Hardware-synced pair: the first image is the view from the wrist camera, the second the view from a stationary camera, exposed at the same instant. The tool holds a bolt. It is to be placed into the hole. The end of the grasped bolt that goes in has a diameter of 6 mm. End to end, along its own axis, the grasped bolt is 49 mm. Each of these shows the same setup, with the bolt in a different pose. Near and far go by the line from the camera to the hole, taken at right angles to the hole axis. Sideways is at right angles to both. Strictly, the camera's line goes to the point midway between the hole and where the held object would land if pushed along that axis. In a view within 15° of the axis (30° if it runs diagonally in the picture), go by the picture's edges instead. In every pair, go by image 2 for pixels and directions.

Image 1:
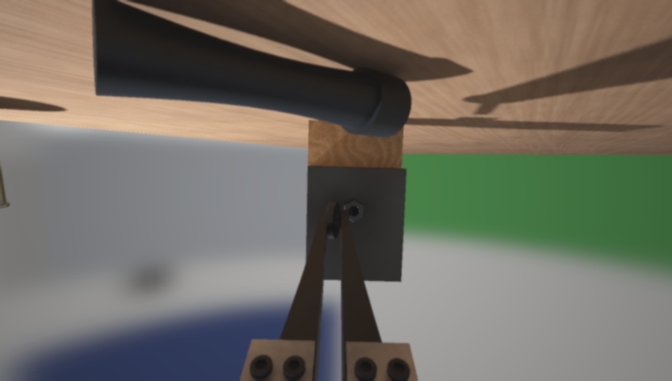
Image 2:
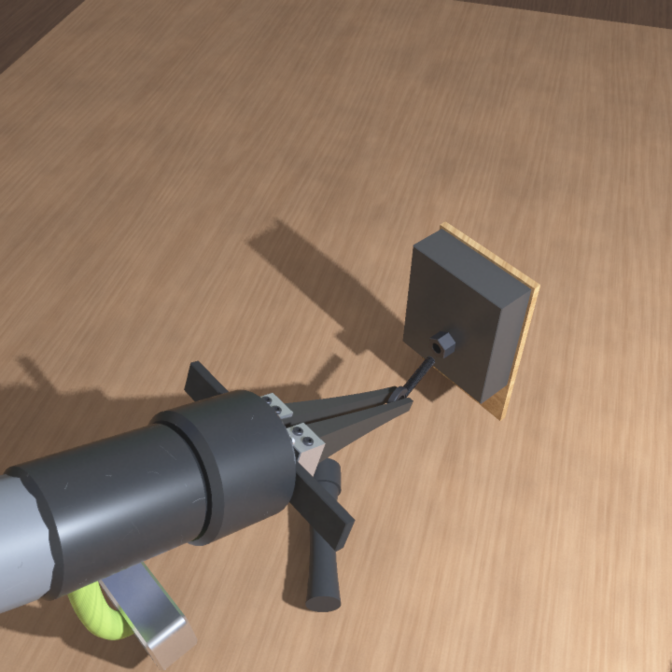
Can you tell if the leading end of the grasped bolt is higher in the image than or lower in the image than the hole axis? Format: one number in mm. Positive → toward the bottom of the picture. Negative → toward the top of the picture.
3.9
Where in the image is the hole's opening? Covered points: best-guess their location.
x=436, y=348
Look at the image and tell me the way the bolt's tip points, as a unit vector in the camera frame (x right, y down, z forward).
[0.58, -0.62, 0.53]
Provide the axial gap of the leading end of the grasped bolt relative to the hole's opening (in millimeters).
9.3 mm

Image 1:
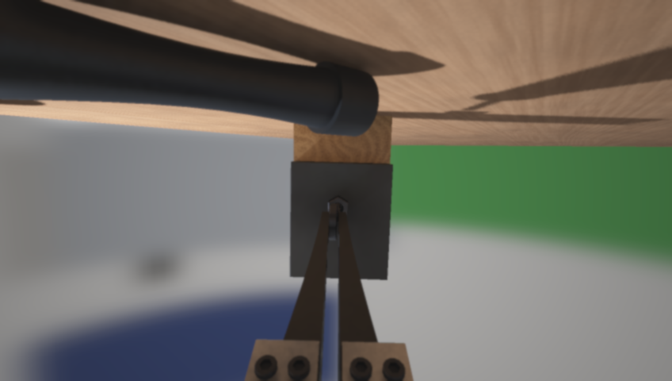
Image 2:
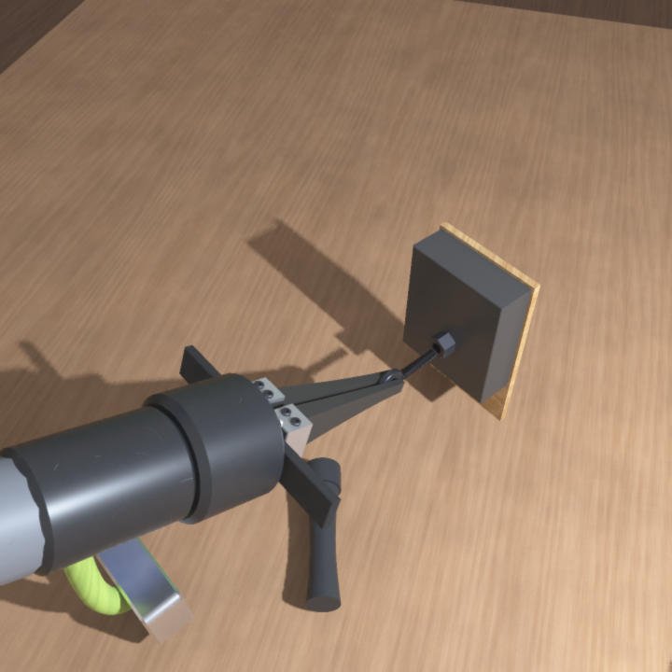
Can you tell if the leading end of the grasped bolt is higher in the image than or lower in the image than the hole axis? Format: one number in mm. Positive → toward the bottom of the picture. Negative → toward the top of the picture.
1.3
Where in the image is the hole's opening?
x=436, y=348
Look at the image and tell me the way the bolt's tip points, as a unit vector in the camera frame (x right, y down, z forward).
[0.73, -0.46, 0.51]
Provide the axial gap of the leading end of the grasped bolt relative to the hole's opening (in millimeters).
2.7 mm
